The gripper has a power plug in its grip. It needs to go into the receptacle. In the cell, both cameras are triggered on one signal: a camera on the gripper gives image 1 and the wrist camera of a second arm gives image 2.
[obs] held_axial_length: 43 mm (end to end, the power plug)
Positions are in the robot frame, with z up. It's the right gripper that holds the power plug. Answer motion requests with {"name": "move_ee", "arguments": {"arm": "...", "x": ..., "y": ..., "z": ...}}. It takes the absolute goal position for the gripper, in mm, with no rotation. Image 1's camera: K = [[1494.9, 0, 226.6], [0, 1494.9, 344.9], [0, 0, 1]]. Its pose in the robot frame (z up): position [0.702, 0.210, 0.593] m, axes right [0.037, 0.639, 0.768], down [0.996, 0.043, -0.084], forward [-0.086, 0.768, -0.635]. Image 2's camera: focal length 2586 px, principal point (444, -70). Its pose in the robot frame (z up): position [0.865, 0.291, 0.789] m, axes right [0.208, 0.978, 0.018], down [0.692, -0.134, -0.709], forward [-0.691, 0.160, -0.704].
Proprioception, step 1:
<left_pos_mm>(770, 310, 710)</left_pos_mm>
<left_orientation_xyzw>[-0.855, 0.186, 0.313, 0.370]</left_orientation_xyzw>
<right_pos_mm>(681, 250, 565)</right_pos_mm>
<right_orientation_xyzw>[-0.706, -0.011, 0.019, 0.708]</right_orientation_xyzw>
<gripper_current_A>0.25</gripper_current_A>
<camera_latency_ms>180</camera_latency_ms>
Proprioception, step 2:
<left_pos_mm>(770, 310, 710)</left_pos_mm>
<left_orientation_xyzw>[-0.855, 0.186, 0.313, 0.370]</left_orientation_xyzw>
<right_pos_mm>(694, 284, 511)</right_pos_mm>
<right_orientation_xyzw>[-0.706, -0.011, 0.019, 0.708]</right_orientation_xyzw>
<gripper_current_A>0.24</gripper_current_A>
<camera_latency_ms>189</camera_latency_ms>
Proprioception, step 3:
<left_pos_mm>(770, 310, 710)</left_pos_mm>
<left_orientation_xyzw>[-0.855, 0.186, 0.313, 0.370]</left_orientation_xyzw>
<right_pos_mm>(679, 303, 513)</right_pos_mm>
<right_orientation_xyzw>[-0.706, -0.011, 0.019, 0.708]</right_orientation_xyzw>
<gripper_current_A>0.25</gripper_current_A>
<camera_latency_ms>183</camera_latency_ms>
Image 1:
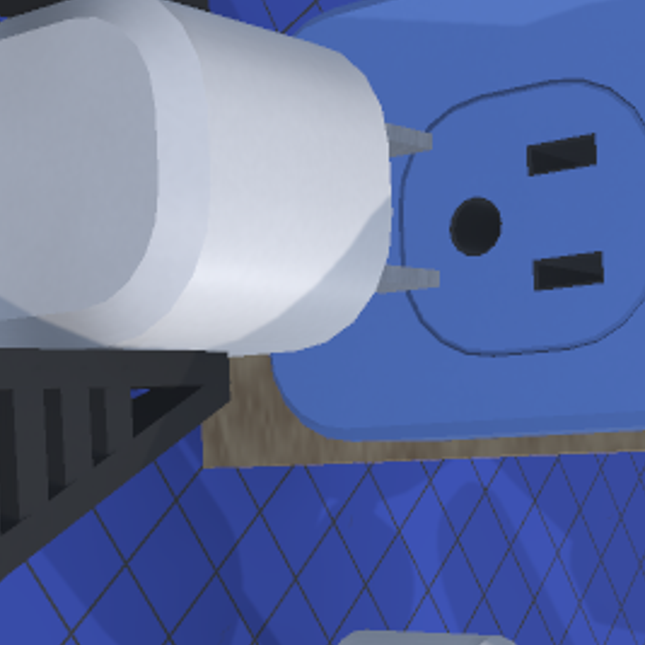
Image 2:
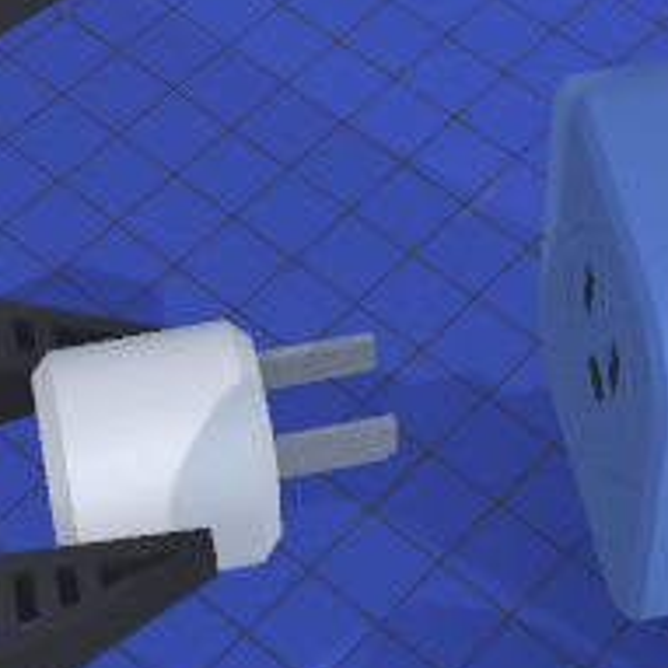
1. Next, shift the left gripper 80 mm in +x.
{"name": "move_ee", "arguments": {"arm": "left", "x": 850, "y": 310, "z": 710}}
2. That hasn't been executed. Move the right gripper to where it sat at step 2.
{"name": "move_ee", "arguments": {"arm": "right", "x": 694, "y": 284, "z": 511}}
